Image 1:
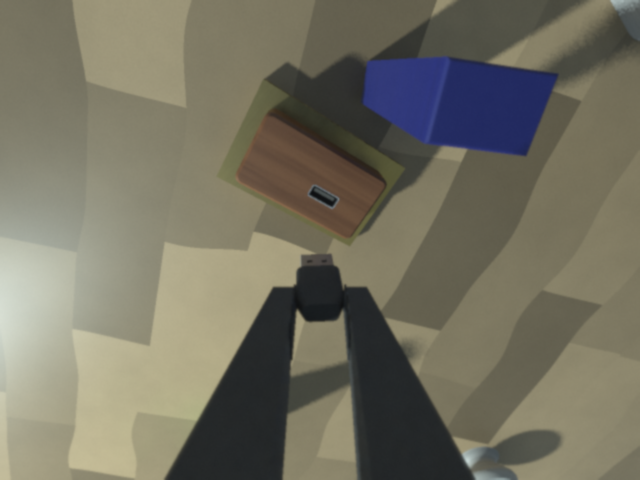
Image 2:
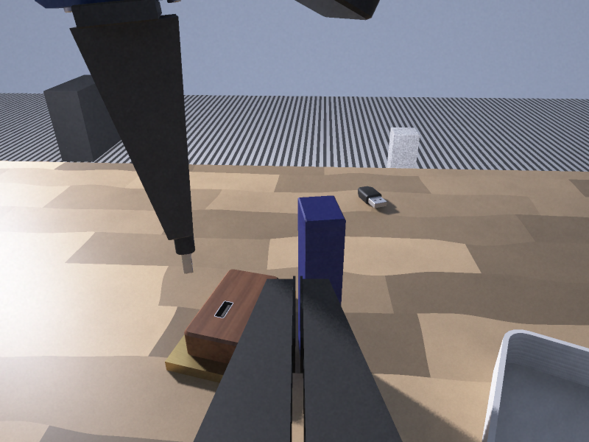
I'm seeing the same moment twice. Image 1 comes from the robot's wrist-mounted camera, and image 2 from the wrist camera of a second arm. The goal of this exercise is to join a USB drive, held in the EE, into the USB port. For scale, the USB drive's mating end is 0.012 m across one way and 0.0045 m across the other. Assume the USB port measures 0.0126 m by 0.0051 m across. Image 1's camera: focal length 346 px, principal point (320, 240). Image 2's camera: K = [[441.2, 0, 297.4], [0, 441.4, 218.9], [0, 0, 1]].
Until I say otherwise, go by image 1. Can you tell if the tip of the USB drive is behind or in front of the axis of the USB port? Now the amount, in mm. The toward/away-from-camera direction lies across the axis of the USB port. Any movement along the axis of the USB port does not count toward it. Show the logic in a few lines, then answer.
Image 1: tip at (316, 258), USB port at (323, 196)
Image 2: tip at (188, 266), USB port at (223, 309)
Let g be the gap along the axis, d the offset away from image 1's camera, and s the offset to the right in image 1
s ≈ -5.7 mm
In image 1 it looks 22.9 mm out along the axis: 0.34 g + 0.94 d + 0.05 s = 22.9
In image 2 it looks 23.4 mm out along the axis: 0.77 g - 0.09 d - 0.63 s = 23.4
Solving: g = 27.4 mm, d = 14.7 mm
Final answer: 14.7 mm behind

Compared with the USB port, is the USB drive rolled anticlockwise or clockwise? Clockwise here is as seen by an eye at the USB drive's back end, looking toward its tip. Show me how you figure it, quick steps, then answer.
Across its tip, its midline runs from (300, 259) to (331, 258)
Matched to the USB port, that would run from (302, 252) to (329, 265)
So it's rolled about 31° anticlockwise
Final answer: anticlockwise
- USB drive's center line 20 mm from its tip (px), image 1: (319, 288)
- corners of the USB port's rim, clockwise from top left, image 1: (314, 184), (338, 198), (332, 208), (308, 194)
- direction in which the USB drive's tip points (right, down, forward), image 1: [-0.06, -0.45, 0.89]
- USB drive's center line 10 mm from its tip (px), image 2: (185, 250)
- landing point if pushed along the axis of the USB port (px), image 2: (194, 309)
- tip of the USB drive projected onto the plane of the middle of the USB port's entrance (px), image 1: (314, 228)

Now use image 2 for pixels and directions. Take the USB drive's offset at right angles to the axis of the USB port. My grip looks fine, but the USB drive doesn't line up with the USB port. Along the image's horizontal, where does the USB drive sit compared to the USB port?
To the left of it.

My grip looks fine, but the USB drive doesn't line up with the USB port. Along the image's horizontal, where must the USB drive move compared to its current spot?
To the right of it.
